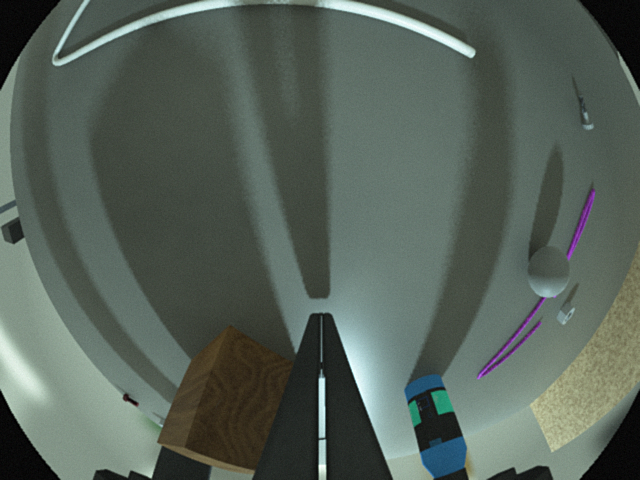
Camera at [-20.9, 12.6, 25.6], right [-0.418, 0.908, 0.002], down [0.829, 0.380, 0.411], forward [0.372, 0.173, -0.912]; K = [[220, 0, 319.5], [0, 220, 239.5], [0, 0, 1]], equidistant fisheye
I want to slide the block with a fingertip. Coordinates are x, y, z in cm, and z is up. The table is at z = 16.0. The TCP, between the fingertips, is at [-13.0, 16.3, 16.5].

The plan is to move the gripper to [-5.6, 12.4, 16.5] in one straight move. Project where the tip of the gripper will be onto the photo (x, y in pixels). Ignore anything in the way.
[232, 358]

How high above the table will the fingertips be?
0.5 cm

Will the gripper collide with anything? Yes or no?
Yes

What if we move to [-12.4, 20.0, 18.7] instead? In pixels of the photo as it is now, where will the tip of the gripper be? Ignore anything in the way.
[376, 365]
